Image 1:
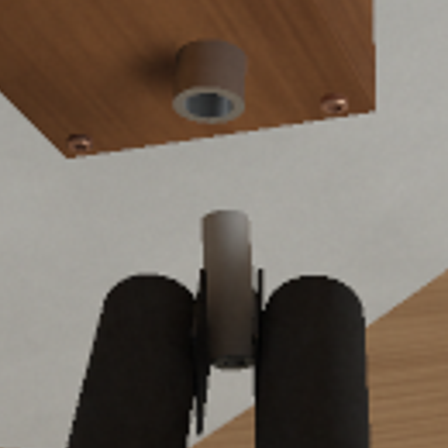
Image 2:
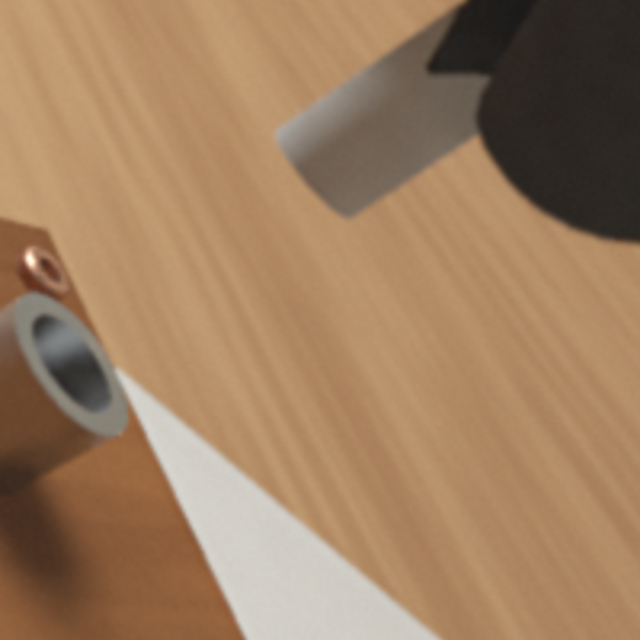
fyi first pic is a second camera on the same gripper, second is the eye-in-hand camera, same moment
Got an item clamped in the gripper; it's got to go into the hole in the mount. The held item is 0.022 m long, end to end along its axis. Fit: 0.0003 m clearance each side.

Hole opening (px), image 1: [208, 105]
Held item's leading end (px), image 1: [225, 219]
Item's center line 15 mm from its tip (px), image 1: [231, 318]
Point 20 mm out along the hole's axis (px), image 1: [202, 226]
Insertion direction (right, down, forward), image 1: [0.00, -0.83, 0.56]
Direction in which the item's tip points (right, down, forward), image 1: [-0.09, -0.85, 0.53]
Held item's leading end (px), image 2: [313, 174]
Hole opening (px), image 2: [71, 363]
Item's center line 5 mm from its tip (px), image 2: [387, 124]
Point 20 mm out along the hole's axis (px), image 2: [346, 198]
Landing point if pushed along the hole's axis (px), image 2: [64, 327]
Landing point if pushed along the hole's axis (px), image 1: [229, 106]
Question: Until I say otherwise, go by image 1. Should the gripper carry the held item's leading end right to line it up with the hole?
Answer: No
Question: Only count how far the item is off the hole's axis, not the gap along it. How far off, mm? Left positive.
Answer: -3 mm
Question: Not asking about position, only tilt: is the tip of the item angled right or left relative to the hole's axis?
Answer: Left
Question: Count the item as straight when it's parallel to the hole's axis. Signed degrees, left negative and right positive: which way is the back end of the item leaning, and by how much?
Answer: +5.5°
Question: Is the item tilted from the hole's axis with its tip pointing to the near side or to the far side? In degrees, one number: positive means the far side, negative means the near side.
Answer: -1.7
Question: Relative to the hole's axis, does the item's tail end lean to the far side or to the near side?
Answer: Far side
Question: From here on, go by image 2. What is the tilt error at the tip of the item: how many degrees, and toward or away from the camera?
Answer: 5.1° toward the camera
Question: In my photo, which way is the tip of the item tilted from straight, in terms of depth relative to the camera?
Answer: Toward the camera
